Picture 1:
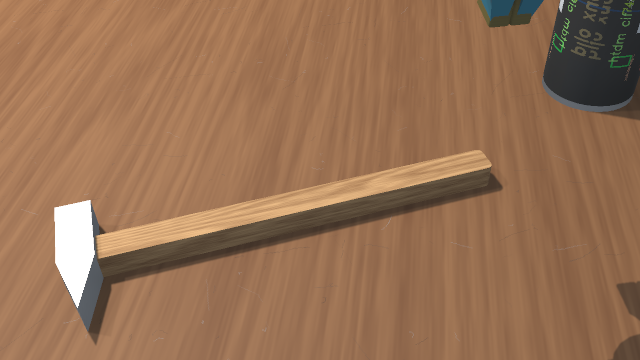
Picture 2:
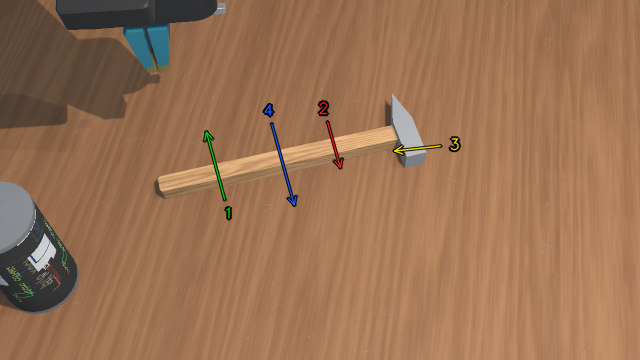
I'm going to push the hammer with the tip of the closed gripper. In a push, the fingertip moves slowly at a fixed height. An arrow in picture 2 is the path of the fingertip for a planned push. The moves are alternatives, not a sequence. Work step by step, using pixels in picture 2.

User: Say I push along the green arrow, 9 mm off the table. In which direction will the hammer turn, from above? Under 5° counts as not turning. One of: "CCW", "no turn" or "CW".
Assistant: Center of mass: (384, 139)
Path: (224, 199) to (206, 132)
Looking along the push, its line passes 174 mm left of the center of mass.
Pushing on the left turns it clockwise.
Answer: CW

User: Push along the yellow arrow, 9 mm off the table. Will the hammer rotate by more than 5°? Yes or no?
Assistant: Center of mass: (384, 139)
Path: (440, 146) to (394, 150)
Looking along the push, its line passes 14 mm left of the center of mass.
Pushing on the left turns it clockwise.
Answer: Yes
